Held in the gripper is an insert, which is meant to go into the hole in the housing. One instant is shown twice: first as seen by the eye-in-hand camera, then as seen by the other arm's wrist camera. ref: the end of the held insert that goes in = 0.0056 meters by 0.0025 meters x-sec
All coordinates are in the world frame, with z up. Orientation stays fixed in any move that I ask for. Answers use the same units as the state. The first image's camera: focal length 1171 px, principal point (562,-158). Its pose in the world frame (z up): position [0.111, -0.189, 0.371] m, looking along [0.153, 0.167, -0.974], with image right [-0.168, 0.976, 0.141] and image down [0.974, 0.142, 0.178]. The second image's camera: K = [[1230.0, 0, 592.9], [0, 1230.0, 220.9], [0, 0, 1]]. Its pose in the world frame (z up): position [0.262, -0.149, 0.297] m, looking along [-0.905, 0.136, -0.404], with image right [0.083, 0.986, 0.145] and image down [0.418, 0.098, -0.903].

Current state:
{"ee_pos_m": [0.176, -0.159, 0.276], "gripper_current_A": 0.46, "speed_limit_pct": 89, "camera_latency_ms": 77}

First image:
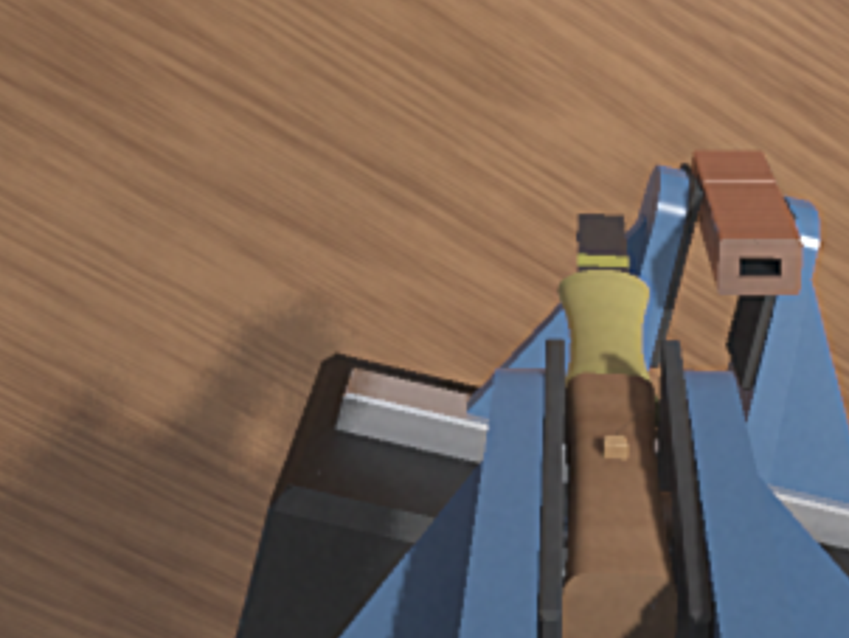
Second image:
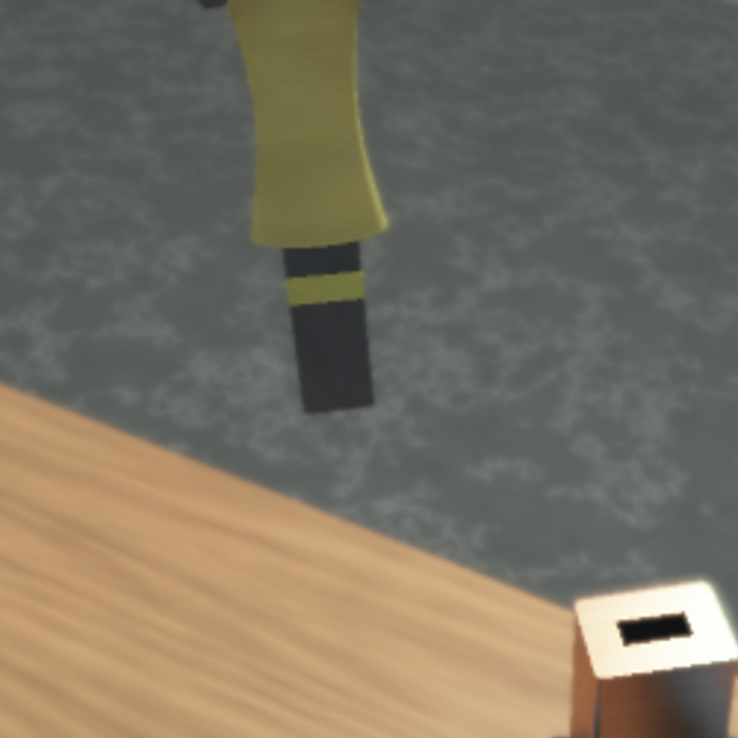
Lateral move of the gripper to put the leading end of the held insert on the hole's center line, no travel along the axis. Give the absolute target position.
[0.187, -0.134, 0.279]
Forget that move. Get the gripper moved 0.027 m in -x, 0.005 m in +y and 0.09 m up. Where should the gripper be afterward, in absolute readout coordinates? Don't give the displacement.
[0.149, -0.154, 0.366]
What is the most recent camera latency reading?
77 ms
